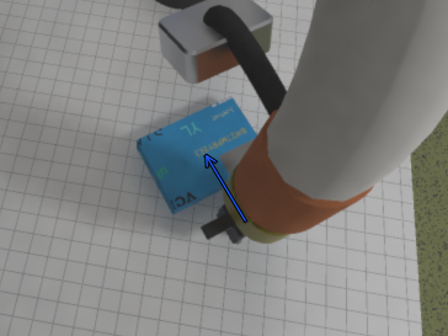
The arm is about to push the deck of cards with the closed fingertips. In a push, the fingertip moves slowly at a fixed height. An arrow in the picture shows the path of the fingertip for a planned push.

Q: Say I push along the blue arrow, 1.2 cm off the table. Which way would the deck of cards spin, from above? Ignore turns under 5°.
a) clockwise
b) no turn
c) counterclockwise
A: b
